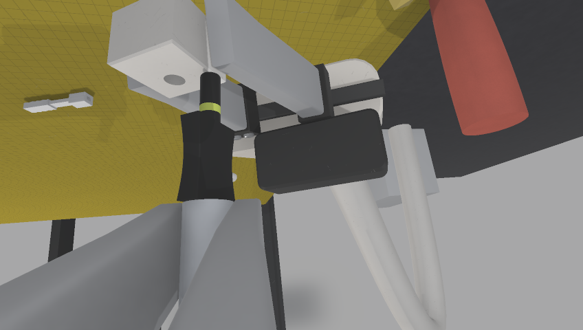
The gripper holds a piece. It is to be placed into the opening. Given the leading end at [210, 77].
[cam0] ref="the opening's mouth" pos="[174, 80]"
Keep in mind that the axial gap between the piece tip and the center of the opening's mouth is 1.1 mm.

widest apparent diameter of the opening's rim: 22 px
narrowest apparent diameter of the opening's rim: 10 px
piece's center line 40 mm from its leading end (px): [208, 225]
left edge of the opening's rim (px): [163, 78]
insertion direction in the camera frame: [-0.05, -0.97, 0.25]
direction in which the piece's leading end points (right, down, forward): [-0.06, -0.97, 0.25]
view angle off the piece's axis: 59°
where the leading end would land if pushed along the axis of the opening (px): [210, 73]
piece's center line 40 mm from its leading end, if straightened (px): [208, 225]
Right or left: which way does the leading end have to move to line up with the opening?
left
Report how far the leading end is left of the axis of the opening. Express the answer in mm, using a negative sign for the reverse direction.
-9.5
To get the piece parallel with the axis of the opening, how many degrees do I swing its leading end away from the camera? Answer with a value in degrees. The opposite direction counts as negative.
-1
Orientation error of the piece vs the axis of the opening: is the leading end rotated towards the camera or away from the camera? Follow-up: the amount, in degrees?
away, 1°
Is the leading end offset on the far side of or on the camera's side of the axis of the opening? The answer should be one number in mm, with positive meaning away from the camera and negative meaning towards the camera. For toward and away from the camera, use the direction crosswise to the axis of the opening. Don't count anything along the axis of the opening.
-5.8
